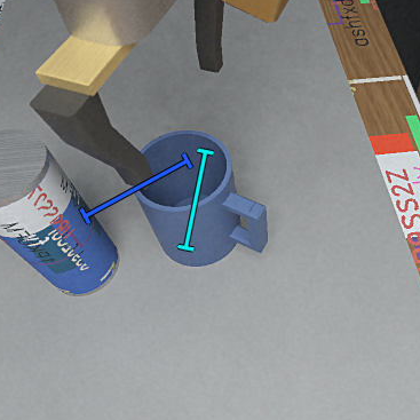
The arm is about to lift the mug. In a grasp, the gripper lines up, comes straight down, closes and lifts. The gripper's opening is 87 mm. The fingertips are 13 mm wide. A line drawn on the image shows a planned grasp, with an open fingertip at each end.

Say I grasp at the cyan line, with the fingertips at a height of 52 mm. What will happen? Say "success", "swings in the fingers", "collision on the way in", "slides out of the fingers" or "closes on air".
success
